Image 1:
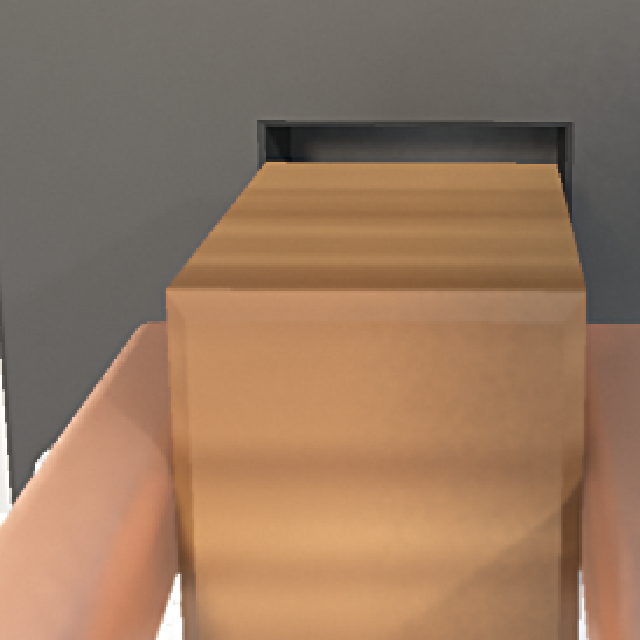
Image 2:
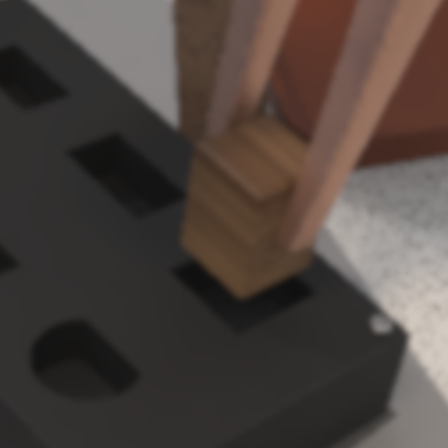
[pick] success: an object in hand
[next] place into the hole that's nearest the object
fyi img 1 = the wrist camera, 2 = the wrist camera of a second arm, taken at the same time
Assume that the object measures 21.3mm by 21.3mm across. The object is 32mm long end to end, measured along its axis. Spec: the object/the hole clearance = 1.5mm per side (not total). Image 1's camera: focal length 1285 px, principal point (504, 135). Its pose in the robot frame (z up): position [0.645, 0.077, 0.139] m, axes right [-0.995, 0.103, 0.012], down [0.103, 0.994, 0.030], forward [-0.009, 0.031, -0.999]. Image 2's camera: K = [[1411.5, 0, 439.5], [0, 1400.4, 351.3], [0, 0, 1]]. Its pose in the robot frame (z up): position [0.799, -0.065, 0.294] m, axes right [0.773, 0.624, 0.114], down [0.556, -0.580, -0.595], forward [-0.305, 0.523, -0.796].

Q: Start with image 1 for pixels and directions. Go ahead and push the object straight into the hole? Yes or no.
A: Yes. It's lined up and straight, so guide it straight in.
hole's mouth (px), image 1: (416, 273)
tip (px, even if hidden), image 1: (413, 297)
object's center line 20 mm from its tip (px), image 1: (394, 402)
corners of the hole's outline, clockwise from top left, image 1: (263, 126), (566, 128), (561, 413), (272, 412)
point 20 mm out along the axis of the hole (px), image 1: (399, 363)
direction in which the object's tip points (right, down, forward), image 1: [-0.01, -0.20, 0.98]
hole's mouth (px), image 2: (243, 281)
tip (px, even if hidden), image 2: (245, 257)
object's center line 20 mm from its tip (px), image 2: (257, 193)
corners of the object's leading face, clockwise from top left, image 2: (188, 248), (250, 220), (302, 266), (241, 297)
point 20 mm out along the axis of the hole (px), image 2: (255, 219)
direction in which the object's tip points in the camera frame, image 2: [-0.23, 0.67, 0.70]
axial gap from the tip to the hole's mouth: 7.9 mm
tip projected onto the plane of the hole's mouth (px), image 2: (241, 281)
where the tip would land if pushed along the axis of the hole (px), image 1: (418, 266)
